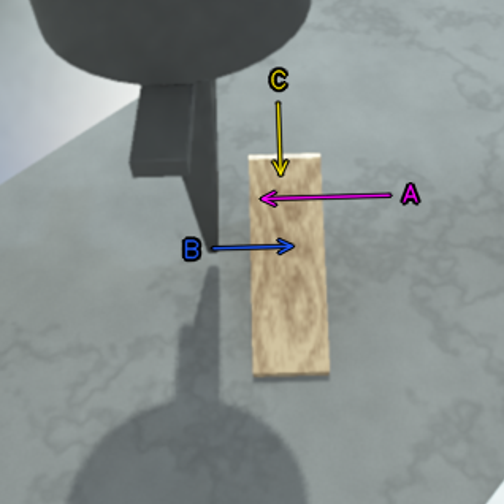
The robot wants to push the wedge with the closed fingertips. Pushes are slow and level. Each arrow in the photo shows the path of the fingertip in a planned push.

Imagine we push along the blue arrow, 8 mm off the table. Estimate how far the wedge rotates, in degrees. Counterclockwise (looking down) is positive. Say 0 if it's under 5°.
-12
